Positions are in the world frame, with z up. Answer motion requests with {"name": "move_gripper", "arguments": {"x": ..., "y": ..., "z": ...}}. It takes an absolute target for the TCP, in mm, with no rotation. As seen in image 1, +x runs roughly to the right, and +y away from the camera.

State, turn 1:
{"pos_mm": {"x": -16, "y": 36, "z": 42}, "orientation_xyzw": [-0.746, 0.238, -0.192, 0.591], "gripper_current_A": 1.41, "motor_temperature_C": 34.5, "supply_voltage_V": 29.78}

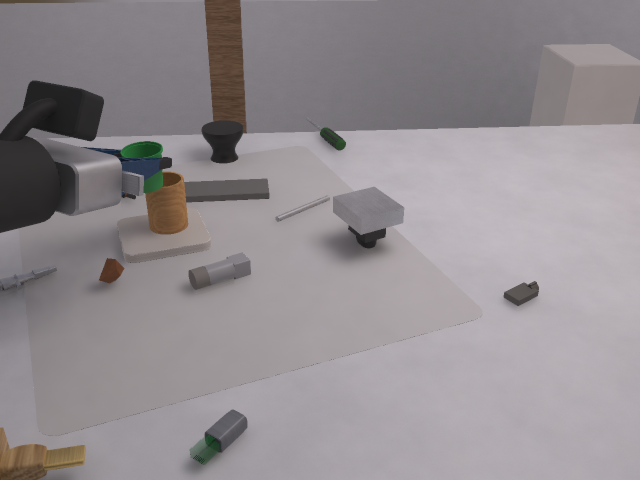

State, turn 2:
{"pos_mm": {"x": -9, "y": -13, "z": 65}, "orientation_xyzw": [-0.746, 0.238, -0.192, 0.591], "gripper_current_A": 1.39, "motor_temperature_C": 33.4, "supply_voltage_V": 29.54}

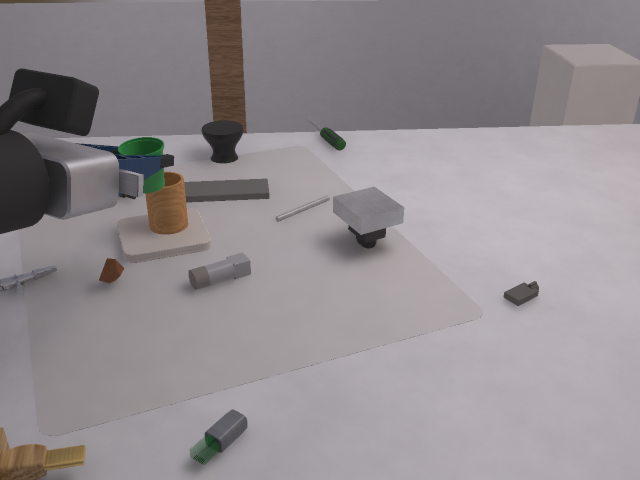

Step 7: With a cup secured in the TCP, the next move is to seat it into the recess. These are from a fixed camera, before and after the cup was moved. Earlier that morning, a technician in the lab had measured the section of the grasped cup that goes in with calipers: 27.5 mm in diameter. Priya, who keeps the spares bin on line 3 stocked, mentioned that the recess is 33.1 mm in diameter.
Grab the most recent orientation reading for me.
[-0.746, 0.238, -0.192, 0.591]
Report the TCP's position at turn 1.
{"x": -16, "y": 36, "z": 42}
